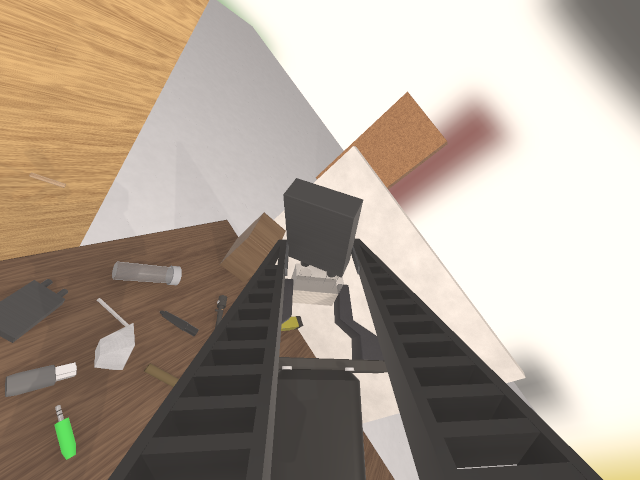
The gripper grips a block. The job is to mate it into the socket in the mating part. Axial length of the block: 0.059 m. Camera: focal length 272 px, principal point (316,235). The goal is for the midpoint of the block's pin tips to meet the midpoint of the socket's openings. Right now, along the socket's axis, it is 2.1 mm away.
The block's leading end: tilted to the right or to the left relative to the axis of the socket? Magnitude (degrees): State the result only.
Right, 10°
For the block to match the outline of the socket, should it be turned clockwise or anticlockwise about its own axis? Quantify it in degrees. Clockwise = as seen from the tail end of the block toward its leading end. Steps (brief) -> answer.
Across its leading end, its midline runs from (301,261) to (336,275)
Matched to the socket, that would run from (299,268) to (337,267)
So it's rolled about 28° clockwise
Answer: Anticlockwise, 28°
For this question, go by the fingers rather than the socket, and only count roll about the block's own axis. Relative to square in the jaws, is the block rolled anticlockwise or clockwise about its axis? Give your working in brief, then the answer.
Across its leading end, its midline runs from (301,261) to (336,275)
Square in the fingers, that would run from (299,268) to (337,267)
So it's rolled about 27° clockwise
Answer: Clockwise
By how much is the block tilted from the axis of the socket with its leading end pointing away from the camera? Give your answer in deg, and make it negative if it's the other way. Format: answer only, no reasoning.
+13
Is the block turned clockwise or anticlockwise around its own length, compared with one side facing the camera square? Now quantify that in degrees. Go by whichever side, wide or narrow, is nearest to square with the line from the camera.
Clockwise, 21°
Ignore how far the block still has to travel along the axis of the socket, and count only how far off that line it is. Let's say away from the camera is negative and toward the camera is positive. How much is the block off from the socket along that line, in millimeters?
-1.6 mm
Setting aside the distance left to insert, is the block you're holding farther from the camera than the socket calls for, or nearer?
Farther
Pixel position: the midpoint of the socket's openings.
(319,273)
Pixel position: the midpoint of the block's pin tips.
(318,268)
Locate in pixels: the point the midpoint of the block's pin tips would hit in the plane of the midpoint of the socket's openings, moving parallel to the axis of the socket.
(317,270)
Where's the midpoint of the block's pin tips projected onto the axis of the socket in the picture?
(320,271)
